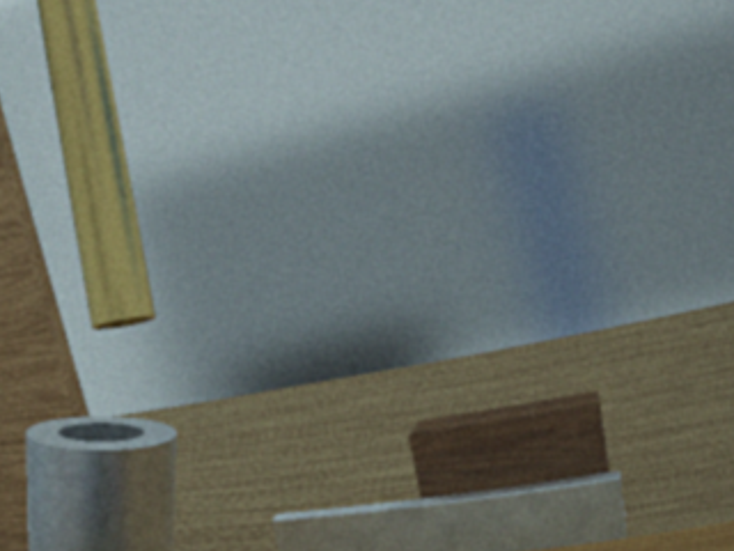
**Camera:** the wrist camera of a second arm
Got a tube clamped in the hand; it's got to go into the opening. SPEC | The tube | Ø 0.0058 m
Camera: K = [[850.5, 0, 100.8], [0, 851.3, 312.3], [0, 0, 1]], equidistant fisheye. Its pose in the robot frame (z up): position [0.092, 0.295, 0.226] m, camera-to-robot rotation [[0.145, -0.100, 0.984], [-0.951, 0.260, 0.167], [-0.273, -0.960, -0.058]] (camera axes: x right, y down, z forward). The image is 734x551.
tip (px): [123, 323]
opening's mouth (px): [101, 431]
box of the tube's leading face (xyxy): [91, 315, 156, 330]
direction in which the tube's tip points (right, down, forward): [0.17, 0.97, -0.15]
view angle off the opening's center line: 77°
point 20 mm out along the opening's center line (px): [101, 203]
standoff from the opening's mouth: 9.6 mm
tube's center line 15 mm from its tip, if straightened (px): [123, 151]
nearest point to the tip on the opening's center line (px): [101, 323]
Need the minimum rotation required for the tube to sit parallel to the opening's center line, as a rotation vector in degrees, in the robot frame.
[12, -11, -3]
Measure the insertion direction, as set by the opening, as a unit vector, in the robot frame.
[-0.02, 0.27, -0.96]
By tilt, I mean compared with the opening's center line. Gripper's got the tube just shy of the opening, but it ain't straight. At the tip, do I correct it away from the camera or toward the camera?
Away
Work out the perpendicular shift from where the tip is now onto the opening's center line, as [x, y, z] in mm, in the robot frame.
[-0.6, 1.8, 0.5]
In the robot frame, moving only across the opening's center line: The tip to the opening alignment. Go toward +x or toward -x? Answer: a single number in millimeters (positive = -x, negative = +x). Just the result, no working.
+0.6
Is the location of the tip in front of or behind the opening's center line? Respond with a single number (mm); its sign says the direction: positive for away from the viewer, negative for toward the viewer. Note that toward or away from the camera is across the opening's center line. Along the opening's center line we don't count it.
+0.4
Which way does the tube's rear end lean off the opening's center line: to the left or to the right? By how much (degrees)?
10° left
